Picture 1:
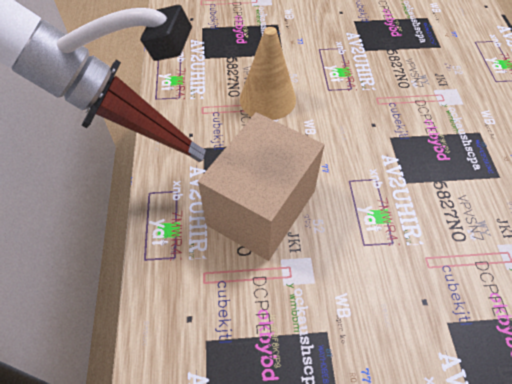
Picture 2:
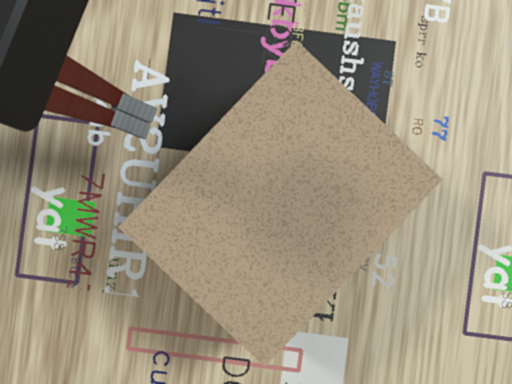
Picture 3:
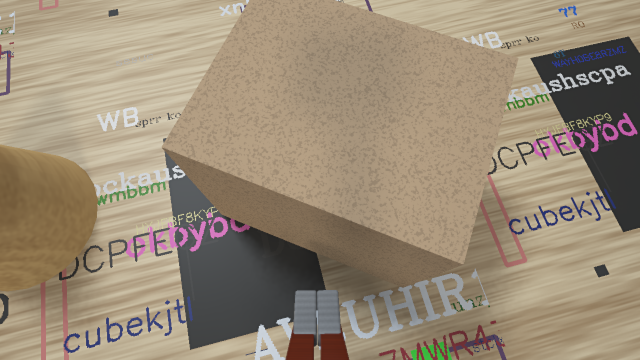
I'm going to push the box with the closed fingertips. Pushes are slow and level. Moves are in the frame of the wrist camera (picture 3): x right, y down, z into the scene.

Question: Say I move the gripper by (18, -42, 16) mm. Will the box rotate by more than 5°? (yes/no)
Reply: yes

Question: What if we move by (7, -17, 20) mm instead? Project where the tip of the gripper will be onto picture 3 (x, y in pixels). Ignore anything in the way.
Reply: (333, 243)

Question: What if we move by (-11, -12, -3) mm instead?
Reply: (287, 266)

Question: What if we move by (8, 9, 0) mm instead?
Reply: (338, 319)

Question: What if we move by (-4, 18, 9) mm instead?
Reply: (306, 335)

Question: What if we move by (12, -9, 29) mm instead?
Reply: (344, 257)

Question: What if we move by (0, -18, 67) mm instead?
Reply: (317, 226)

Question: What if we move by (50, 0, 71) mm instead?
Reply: (407, 258)
